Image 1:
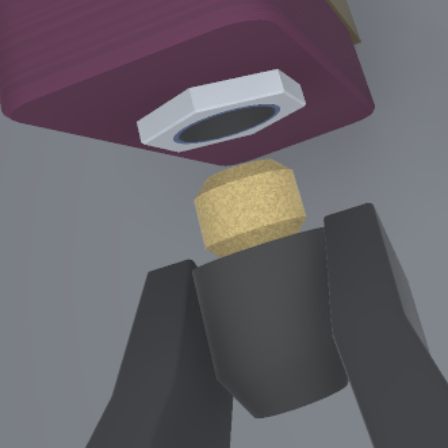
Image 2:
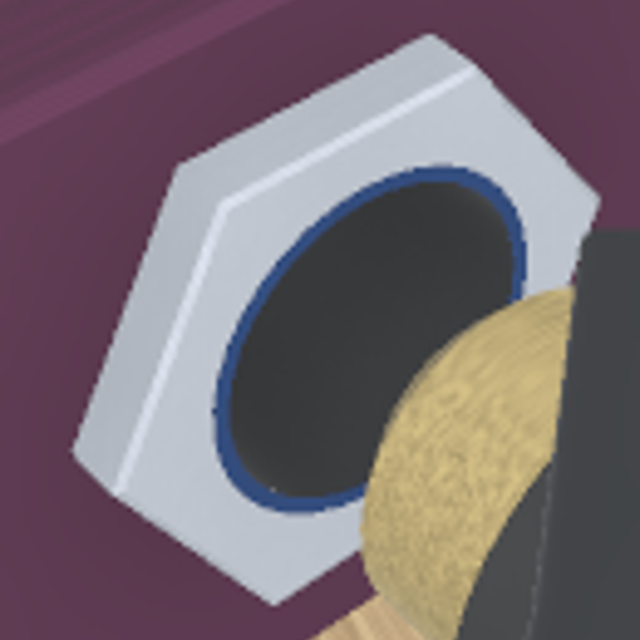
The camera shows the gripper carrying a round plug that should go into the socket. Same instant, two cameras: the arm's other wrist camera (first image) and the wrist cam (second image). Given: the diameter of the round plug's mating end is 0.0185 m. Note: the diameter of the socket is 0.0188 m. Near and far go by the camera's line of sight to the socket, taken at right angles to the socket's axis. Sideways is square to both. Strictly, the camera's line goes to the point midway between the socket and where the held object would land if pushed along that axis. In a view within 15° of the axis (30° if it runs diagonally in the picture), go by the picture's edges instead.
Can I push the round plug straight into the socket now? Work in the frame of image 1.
Yes. It's lined up and straight, so push it straight in.

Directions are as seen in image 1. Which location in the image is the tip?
(240, 171)

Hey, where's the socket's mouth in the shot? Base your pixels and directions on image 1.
(227, 124)

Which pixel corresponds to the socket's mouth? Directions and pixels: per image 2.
(377, 339)

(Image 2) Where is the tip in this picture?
(476, 423)

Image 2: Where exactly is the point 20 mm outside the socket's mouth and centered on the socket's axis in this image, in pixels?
(610, 538)

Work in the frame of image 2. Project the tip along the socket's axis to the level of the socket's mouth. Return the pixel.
(377, 339)

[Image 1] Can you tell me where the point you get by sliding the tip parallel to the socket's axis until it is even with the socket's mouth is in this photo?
(227, 124)

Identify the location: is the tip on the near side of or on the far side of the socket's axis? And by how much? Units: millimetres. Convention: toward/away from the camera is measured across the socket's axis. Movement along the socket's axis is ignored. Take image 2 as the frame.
0 mm
